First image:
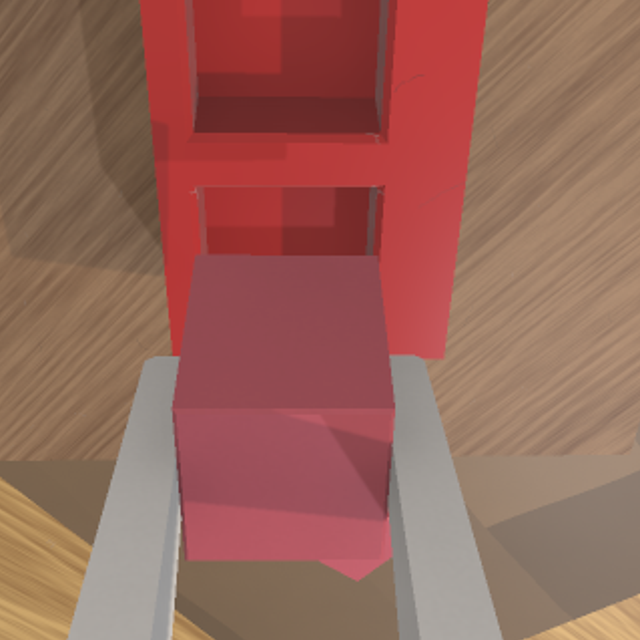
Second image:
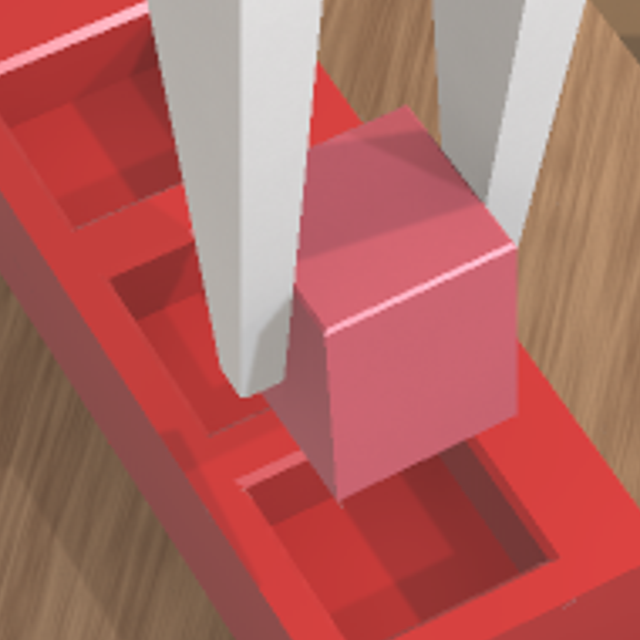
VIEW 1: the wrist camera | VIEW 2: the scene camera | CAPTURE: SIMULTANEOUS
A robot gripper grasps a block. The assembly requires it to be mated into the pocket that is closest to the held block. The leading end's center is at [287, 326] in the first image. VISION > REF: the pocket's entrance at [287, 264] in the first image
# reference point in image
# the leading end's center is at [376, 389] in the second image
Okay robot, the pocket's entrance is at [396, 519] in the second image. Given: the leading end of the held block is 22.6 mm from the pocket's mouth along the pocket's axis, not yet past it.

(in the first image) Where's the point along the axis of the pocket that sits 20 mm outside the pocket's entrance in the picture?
[287, 342]
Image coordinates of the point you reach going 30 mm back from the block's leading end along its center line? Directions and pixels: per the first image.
[284, 473]
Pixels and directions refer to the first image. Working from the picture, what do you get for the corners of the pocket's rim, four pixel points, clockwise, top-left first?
[196, 190], [377, 191], [369, 329], [205, 330]
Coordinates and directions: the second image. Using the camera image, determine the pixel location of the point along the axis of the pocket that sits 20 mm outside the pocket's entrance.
[398, 431]
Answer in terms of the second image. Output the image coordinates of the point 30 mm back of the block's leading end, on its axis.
[367, 231]
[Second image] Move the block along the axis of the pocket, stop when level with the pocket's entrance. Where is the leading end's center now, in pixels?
[375, 489]
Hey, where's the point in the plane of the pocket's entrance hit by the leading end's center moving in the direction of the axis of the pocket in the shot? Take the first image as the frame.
[286, 237]
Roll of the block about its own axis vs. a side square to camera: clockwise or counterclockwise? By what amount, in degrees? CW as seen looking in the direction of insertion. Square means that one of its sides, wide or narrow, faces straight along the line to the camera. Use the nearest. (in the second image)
counterclockwise, 27°
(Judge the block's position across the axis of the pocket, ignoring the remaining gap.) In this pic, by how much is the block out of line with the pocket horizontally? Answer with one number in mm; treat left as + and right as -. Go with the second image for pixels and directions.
+2.8 mm
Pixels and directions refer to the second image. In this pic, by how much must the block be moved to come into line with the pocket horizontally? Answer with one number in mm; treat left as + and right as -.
-2.8 mm
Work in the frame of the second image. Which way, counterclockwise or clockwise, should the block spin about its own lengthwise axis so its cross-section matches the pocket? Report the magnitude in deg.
0°
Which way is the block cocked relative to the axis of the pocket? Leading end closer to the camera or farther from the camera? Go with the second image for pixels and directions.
closer
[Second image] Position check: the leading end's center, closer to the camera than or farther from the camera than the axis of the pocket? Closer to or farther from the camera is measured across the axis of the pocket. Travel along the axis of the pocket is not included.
farther
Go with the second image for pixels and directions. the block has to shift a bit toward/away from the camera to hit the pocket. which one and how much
toward, 4.5 mm
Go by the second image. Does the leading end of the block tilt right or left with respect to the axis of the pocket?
right
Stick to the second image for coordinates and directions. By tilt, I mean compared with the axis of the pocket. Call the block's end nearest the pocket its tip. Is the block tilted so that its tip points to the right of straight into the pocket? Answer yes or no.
yes
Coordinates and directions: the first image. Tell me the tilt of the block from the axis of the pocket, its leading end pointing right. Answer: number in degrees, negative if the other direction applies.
1
